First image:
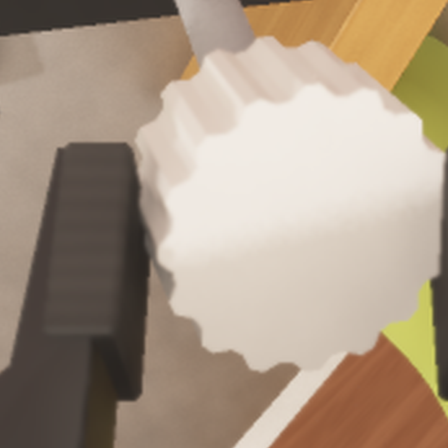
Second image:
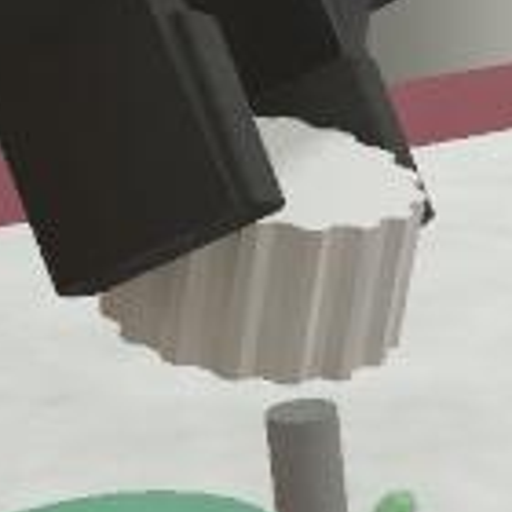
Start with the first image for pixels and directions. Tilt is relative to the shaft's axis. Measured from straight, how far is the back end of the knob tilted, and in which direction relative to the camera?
15°, toward the camera
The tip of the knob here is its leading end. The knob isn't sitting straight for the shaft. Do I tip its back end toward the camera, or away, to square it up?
Away
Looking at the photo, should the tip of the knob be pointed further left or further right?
It should be pointed further right.
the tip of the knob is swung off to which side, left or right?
left
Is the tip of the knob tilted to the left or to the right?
The tip is tilted to the left.
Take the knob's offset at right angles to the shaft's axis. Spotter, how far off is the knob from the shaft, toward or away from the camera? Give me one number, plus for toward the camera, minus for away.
-4.4 mm
